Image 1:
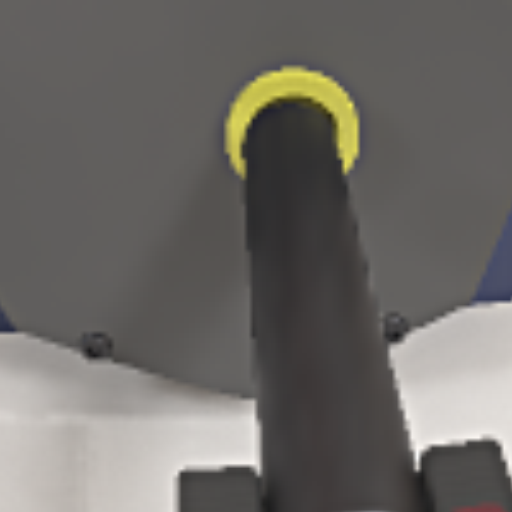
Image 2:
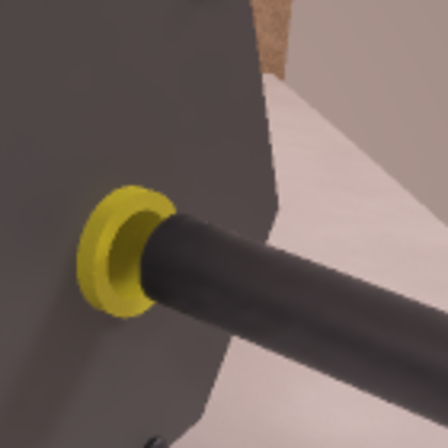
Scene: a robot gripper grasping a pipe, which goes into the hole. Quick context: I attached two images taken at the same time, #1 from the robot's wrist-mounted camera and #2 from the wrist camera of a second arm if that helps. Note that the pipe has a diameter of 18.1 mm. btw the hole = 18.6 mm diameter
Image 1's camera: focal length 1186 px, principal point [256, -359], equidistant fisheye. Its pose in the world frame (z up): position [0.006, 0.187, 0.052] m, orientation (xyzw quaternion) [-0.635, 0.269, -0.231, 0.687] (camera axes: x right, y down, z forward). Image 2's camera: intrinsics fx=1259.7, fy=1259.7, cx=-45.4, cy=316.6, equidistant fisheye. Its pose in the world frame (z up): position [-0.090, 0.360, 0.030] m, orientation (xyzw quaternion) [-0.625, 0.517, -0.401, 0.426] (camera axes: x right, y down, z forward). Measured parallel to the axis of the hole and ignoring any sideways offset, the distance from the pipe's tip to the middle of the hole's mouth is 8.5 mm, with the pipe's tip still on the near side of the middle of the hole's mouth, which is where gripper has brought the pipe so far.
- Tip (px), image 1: [289, 145]
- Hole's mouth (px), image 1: [293, 138]
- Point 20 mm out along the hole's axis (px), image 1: [296, 176]
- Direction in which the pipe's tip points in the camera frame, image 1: [-0.03, -0.01, 1.00]
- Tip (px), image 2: [168, 257]
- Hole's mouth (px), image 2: [138, 254]
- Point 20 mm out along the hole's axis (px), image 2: [216, 280]
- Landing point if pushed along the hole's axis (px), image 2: [136, 246]
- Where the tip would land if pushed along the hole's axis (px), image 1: [288, 130]

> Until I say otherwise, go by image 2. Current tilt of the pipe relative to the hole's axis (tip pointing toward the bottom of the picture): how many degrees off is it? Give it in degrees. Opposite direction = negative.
-3

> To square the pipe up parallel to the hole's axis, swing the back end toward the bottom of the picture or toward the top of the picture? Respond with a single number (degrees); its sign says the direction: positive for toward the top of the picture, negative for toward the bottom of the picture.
+3

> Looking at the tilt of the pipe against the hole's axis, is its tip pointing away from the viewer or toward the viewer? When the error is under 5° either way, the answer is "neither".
neither

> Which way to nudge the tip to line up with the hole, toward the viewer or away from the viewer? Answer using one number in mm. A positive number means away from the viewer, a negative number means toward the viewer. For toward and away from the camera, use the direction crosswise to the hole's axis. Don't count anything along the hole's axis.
+1.4

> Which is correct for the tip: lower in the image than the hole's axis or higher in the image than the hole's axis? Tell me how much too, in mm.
1.4 mm higher

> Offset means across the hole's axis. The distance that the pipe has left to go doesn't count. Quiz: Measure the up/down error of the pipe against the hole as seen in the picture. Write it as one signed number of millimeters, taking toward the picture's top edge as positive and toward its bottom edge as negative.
+1.4 mm
